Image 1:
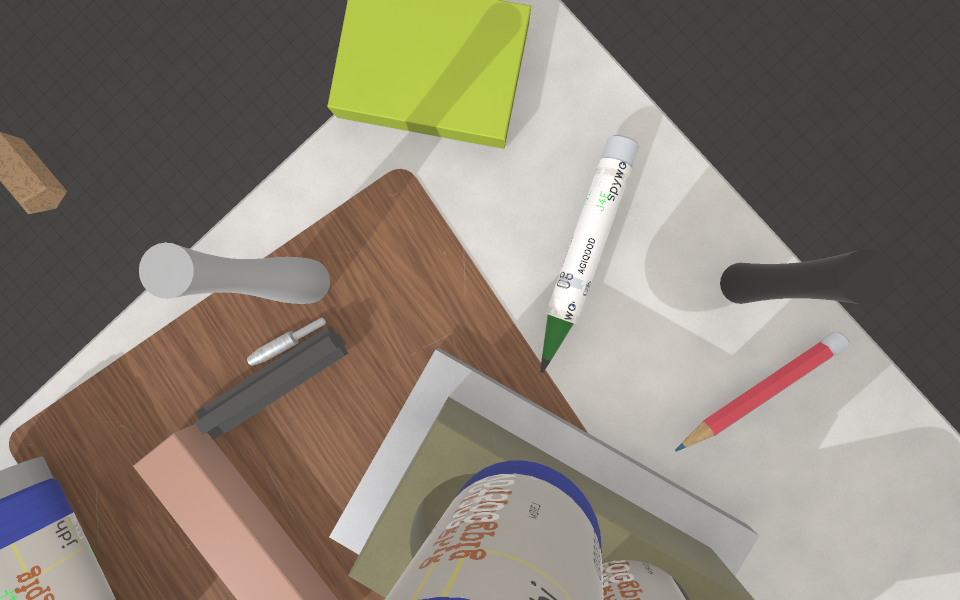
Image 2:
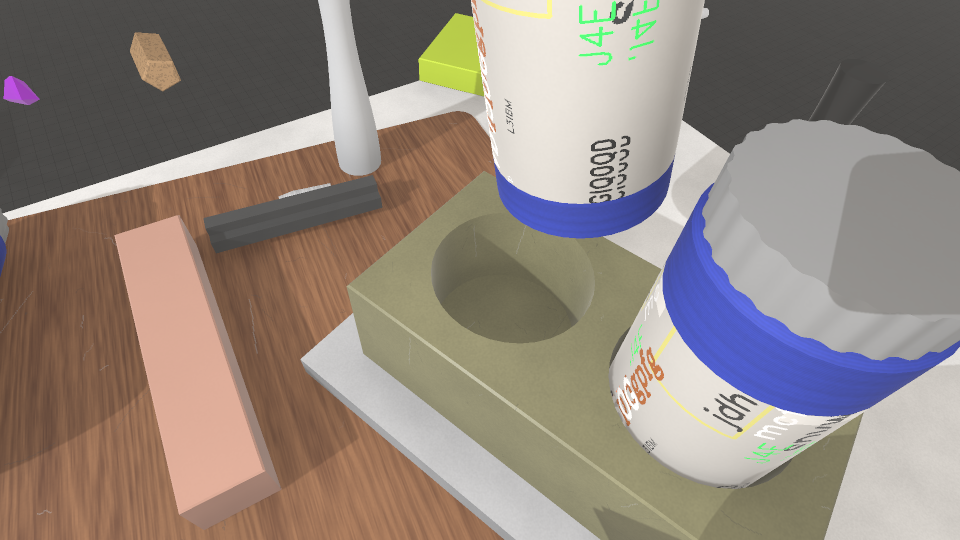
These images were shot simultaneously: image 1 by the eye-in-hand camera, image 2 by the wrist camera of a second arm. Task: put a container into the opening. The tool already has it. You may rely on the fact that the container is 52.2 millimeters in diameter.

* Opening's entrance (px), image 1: (477, 541)
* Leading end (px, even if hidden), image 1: (523, 534)
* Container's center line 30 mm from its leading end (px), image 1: (509, 582)
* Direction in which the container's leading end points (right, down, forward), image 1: [0.22, -0.01, 0.98]
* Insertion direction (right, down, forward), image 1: [0.04, -0.01, 1.00]
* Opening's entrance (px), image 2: (513, 271)
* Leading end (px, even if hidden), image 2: (580, 181)
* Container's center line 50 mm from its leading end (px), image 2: (584, 22)
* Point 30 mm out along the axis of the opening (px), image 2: (523, 208)
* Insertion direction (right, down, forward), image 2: [-0.05, 0.62, 0.79]
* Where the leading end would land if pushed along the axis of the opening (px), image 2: (564, 241)
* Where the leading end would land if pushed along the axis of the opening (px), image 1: (519, 500)
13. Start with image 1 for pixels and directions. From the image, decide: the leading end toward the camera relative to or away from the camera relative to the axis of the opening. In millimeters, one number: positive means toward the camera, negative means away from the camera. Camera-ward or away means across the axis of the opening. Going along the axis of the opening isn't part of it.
16.9
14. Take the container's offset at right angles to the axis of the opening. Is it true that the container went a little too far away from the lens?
No
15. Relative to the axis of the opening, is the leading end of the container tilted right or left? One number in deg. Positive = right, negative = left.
11
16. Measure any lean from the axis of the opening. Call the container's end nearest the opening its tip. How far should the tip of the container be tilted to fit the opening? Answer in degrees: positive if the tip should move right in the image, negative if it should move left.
-11°
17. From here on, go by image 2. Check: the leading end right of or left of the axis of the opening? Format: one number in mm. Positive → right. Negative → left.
15.0
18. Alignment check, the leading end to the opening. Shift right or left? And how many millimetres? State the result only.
Left, 15.0 mm
